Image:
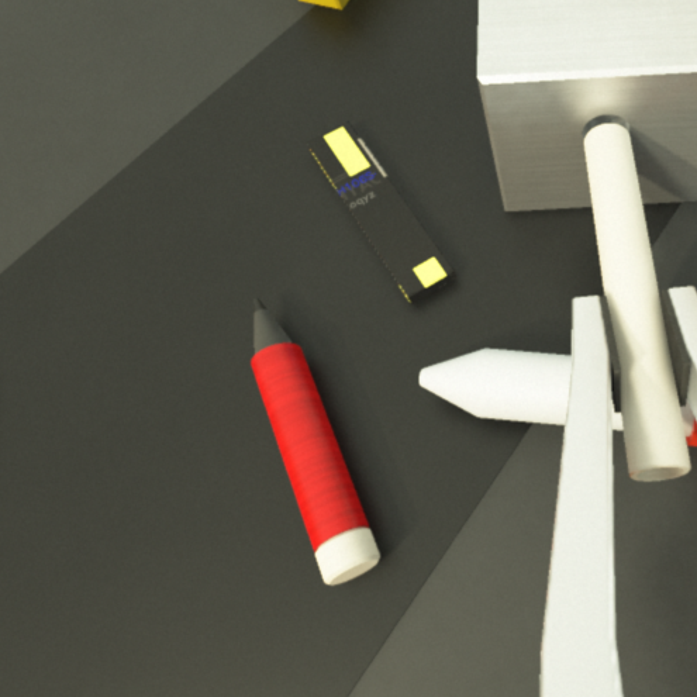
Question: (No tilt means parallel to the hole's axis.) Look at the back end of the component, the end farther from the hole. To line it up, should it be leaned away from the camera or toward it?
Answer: Away

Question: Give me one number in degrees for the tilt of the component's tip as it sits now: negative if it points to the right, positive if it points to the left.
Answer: +3°

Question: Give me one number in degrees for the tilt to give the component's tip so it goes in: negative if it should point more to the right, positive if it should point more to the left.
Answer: -3°
